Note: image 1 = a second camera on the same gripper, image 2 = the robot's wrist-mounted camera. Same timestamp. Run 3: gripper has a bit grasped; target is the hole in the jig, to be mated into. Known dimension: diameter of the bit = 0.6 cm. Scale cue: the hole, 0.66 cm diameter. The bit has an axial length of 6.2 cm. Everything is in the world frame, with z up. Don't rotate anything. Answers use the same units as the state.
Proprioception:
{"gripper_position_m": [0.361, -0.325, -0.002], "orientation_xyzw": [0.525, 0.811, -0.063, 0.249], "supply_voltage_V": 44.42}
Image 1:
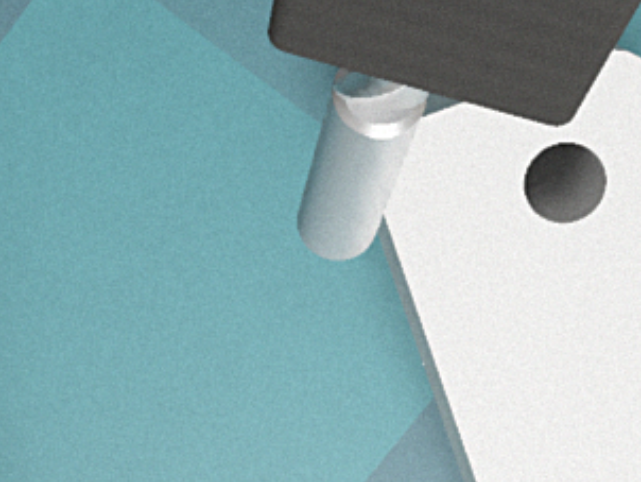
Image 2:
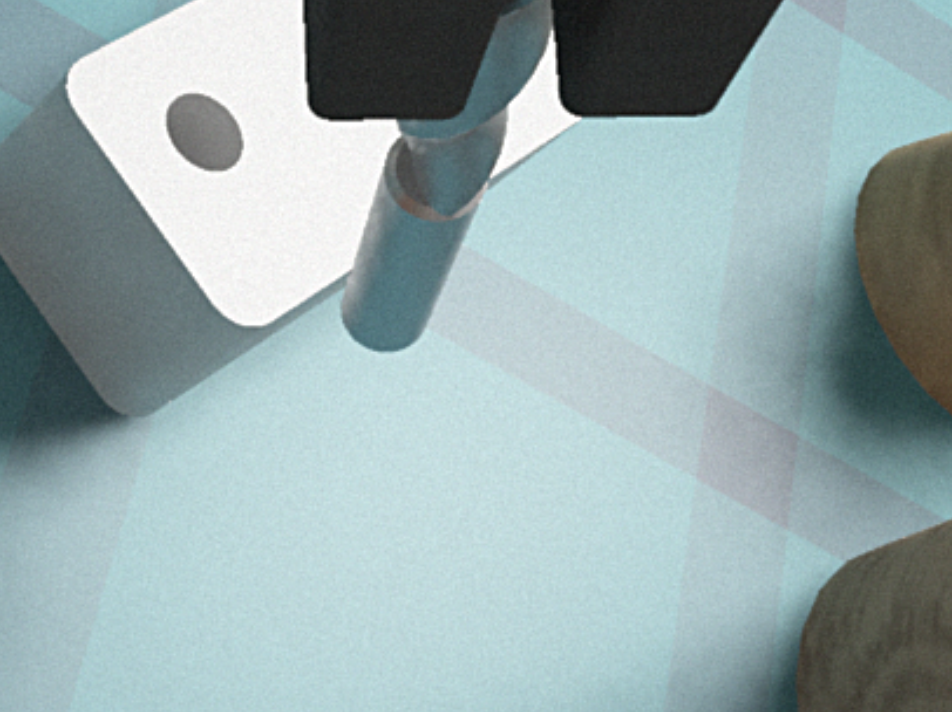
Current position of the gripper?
[0.361, -0.325, -0.002]

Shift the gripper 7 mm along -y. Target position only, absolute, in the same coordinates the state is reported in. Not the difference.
[0.361, -0.332, -0.002]
